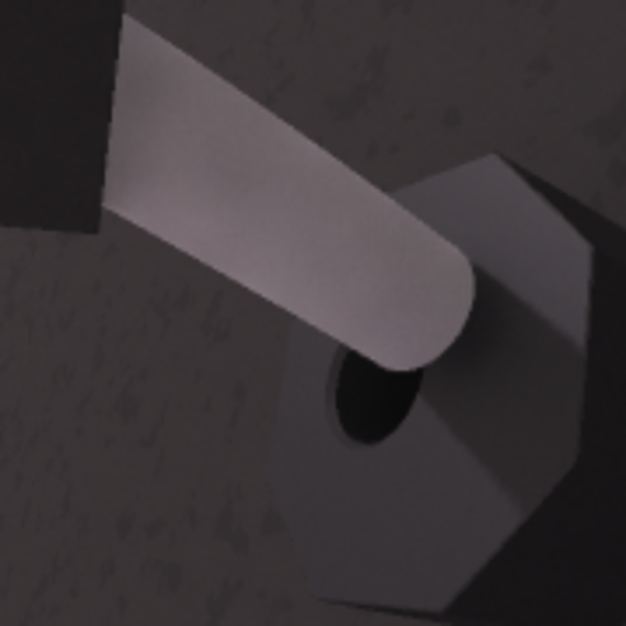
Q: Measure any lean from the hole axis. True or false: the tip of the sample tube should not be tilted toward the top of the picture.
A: False
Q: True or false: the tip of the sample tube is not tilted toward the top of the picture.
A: True
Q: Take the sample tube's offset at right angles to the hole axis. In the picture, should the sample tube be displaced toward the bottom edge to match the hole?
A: Yes
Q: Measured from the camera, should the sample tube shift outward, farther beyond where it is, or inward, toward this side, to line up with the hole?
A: Outward
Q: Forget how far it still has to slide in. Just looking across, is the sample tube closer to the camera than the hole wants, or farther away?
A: closer
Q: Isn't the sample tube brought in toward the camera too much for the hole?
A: Yes
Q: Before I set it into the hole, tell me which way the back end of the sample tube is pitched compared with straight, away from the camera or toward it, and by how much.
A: Toward the camera by 6.3°
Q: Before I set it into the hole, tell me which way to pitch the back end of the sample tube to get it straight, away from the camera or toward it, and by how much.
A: Away from the camera by 6.3°
